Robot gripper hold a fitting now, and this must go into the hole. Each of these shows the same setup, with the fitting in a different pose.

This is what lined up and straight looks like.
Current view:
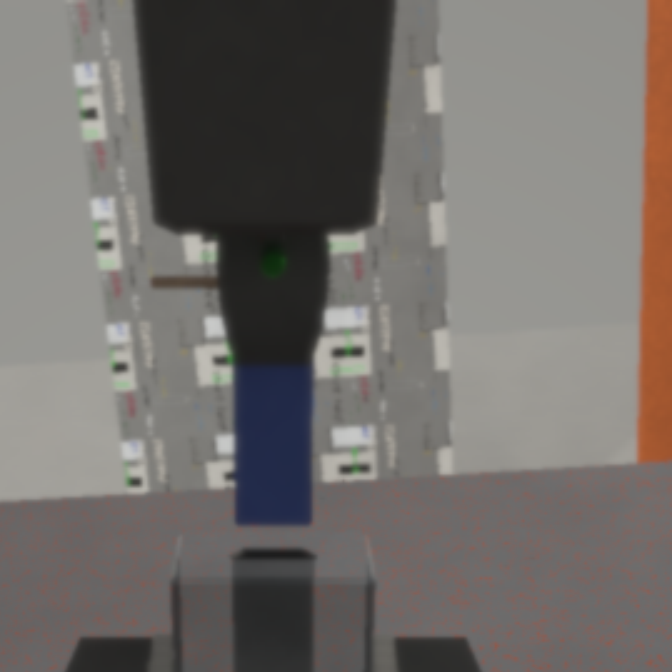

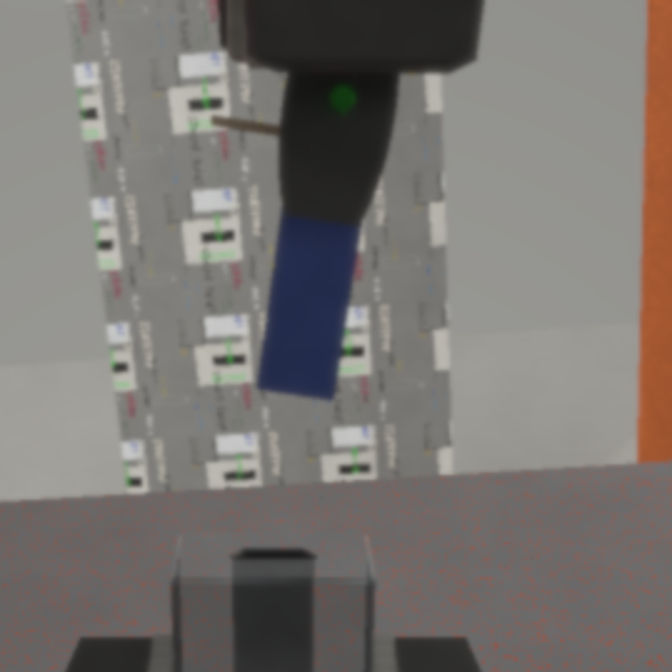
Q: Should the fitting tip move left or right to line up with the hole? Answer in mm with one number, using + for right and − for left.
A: -1.6

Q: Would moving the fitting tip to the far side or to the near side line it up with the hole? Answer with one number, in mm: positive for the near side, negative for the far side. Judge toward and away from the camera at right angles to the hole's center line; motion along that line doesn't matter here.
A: +1.2

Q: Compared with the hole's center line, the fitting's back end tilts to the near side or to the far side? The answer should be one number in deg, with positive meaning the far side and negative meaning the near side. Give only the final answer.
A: +7

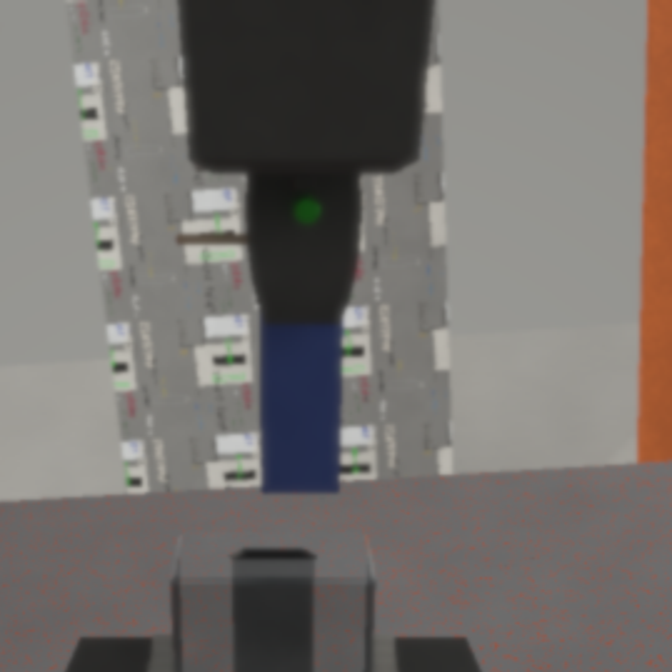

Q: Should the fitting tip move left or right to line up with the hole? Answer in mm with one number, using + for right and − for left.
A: -2.0

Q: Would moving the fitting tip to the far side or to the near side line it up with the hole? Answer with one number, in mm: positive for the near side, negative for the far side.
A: -2.3

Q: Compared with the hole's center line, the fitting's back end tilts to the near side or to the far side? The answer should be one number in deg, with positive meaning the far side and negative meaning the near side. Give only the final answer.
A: +3

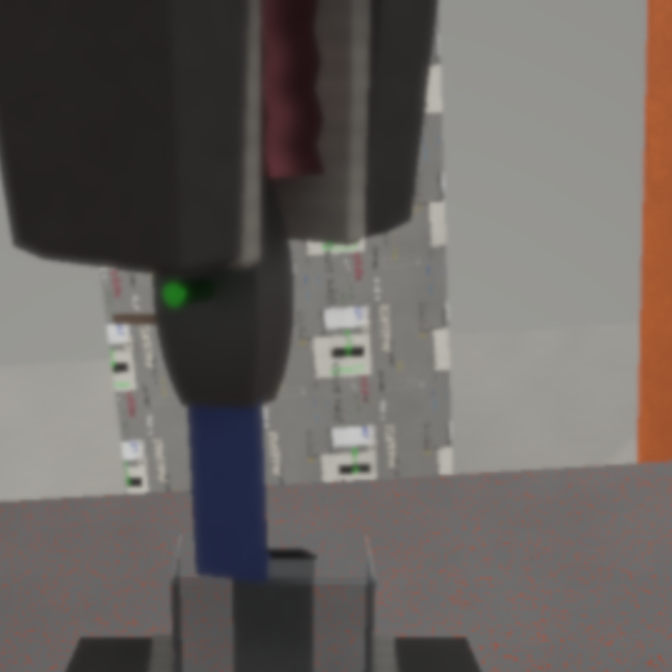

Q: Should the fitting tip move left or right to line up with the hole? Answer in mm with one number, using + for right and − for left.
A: +2.8

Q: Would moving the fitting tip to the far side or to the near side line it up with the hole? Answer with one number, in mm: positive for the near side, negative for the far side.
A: -8.0

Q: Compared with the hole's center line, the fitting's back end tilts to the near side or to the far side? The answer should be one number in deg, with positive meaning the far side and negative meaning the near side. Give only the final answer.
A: +5

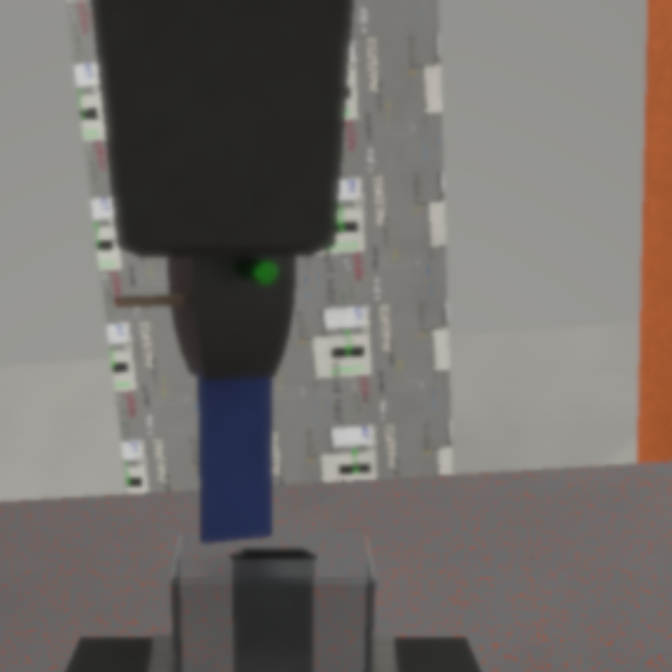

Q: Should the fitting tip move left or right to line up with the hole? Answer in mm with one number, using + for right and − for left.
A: +3.1

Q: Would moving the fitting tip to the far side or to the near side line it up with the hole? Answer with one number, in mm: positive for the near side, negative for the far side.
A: +0.1

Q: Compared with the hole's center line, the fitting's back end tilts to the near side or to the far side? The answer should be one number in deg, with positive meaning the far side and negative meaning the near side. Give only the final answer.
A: +5

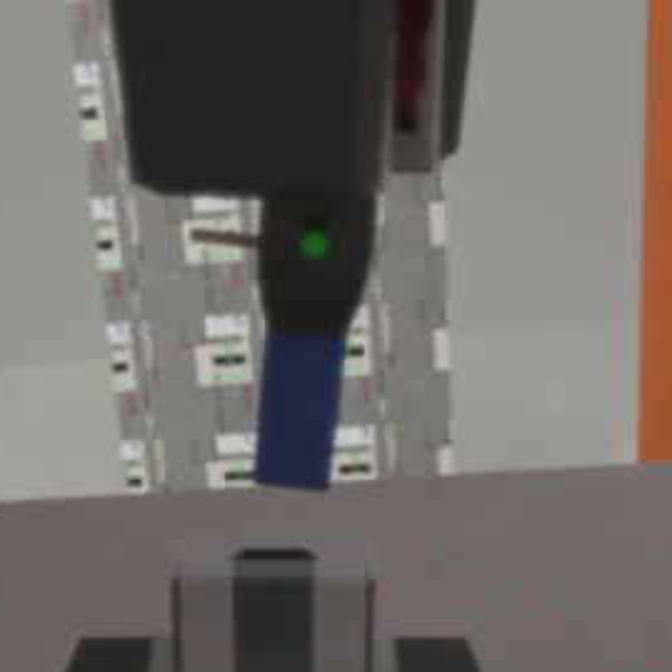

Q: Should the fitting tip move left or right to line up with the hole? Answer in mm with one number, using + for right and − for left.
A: -1.4

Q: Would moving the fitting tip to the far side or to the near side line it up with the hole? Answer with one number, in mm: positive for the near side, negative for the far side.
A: +0.1

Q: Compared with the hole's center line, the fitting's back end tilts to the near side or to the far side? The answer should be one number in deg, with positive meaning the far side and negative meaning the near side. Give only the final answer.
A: -9

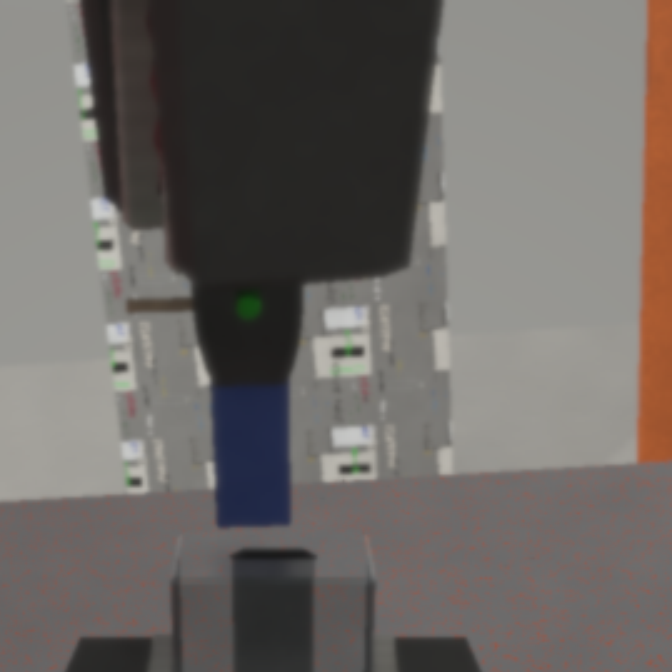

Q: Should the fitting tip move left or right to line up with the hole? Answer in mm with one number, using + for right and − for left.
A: +1.5

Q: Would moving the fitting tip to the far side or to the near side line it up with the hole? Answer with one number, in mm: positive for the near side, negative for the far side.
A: +3.5

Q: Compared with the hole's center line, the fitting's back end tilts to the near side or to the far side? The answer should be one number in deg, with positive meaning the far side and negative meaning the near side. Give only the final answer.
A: -11

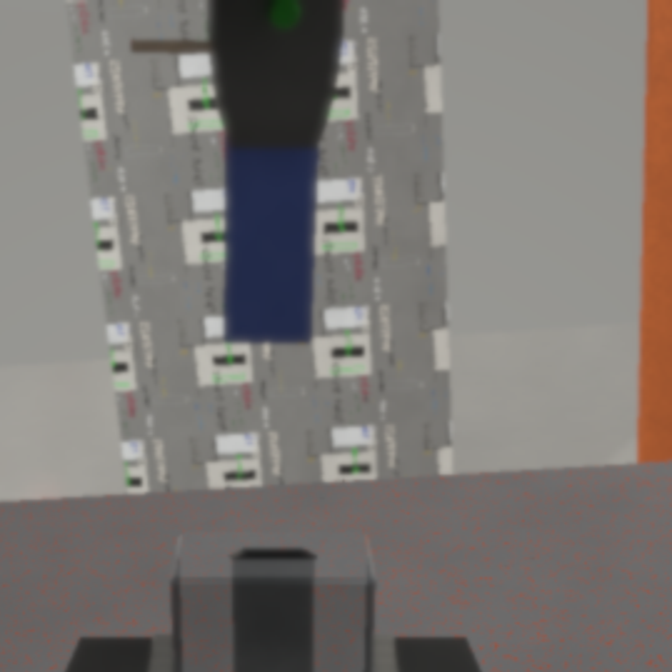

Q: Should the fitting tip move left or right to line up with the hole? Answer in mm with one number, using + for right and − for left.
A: +0.4

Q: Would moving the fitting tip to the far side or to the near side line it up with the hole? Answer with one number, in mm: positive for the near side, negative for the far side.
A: -8.2

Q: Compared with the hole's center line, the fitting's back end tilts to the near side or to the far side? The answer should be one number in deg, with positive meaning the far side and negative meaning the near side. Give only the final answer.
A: -2
